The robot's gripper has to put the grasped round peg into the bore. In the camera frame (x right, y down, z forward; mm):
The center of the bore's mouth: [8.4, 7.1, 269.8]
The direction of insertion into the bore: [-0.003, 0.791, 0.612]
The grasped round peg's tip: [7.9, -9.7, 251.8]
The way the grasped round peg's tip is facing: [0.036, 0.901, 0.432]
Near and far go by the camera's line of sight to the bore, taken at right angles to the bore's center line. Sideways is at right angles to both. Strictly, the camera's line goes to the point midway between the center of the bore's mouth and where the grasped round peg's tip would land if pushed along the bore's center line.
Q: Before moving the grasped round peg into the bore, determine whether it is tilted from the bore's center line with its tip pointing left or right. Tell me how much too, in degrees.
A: 3 degrees right
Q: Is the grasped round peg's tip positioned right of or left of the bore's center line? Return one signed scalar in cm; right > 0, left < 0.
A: -0.04
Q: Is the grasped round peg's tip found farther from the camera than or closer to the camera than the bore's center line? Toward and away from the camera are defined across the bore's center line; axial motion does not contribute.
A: Closer
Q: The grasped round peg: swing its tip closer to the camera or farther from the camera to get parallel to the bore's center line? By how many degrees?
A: 12 degrees farther
